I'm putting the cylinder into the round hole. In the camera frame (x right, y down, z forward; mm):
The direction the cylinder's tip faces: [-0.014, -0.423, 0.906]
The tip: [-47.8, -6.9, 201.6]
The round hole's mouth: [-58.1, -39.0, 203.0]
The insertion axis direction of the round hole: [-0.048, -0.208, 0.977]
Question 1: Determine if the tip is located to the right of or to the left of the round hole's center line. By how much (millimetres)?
right, 10 mm

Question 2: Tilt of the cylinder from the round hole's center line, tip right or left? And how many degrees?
right, 1.9°

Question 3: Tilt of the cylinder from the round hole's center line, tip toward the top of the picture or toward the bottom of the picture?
up

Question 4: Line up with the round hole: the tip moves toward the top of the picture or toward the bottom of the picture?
up
